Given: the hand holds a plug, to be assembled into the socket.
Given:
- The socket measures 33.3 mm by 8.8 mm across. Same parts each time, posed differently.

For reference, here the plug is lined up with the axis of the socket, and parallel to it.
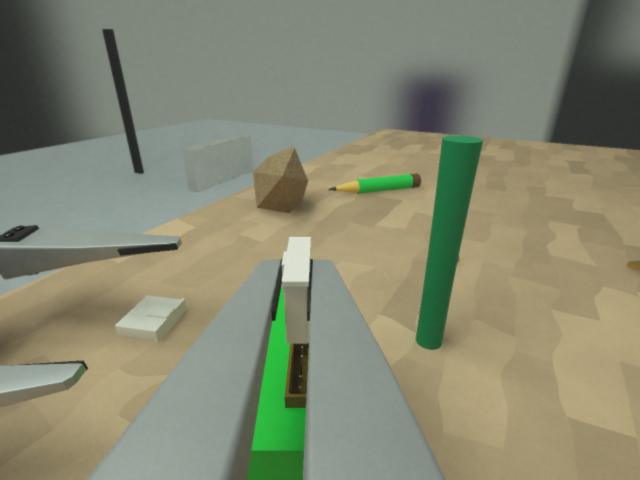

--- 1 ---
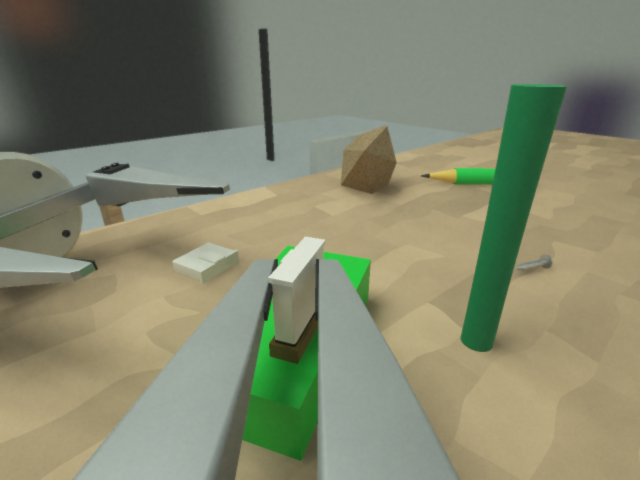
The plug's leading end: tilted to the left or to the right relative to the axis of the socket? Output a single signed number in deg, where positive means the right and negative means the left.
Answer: 0
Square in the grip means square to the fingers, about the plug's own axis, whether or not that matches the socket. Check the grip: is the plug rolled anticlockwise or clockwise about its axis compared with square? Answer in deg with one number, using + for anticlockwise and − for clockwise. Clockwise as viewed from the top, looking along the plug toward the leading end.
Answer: -19
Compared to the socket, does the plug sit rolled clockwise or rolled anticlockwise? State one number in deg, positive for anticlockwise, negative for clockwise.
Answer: 0
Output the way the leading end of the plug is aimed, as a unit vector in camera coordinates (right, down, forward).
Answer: [0.00, 0.90, 0.44]
